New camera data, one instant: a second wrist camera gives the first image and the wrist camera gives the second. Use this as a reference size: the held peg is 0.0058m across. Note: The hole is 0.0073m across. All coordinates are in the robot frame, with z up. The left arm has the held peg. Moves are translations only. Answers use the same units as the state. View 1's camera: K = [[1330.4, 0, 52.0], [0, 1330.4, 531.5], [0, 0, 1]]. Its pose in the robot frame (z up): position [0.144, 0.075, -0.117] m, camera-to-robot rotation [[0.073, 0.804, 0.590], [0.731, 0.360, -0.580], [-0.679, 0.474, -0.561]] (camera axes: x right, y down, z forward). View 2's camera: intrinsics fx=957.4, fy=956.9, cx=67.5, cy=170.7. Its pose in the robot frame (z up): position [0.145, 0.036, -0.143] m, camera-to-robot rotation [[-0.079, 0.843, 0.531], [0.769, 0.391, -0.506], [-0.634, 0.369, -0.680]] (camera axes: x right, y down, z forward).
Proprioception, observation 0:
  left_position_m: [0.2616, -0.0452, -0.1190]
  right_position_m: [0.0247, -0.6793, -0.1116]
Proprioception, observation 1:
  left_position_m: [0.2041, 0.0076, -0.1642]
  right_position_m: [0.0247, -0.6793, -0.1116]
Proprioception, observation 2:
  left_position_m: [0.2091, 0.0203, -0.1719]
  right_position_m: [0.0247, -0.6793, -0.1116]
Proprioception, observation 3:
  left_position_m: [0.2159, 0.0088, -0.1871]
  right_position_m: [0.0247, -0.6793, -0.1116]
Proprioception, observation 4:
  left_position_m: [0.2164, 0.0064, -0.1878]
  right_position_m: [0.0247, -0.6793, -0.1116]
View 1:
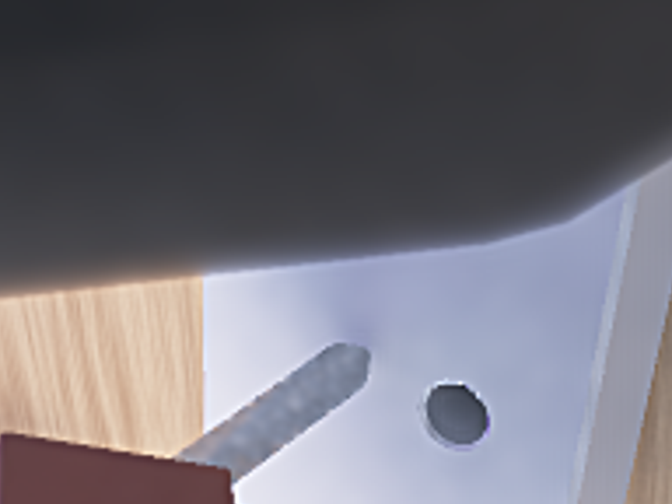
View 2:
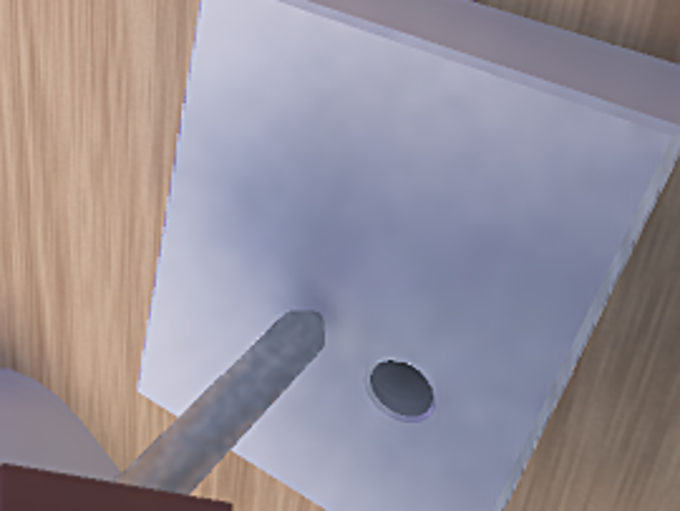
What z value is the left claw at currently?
-0.1878
